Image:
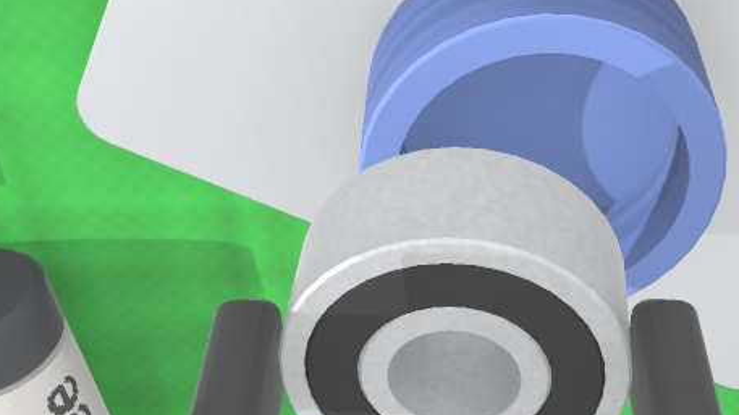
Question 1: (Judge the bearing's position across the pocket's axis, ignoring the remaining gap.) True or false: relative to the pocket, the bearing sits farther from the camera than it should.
False
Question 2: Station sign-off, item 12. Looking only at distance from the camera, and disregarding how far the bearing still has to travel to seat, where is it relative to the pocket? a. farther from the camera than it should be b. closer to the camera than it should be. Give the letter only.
b
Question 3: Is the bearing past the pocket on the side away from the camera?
No
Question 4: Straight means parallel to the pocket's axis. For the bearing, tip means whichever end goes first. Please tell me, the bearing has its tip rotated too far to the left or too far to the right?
Too far to the right.
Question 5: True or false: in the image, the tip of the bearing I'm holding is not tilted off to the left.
True
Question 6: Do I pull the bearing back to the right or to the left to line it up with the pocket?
right
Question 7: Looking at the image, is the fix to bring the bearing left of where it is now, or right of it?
The fix is to bring it right.
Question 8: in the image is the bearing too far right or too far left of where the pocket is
too far left
